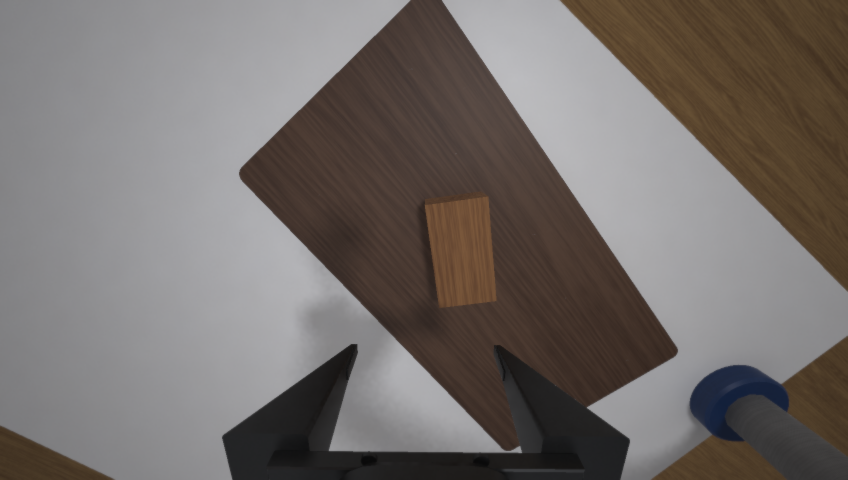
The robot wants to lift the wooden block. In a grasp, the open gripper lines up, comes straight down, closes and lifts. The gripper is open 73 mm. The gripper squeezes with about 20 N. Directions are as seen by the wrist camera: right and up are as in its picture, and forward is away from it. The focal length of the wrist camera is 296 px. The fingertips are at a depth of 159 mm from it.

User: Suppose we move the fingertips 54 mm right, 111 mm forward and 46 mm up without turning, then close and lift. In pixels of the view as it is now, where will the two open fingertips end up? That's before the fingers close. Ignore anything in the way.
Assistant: (444, 253) and (524, 254)

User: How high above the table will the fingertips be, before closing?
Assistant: 29 mm

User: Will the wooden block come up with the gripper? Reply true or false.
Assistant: false

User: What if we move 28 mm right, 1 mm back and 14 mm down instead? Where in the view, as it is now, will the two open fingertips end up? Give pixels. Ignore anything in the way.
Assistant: (409, 376) and (546, 377)

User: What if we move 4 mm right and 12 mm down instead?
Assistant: (364, 370) and (500, 371)

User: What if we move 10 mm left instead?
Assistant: (339, 348) and (474, 349)

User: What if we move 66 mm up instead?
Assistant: (357, 225) and (493, 226)
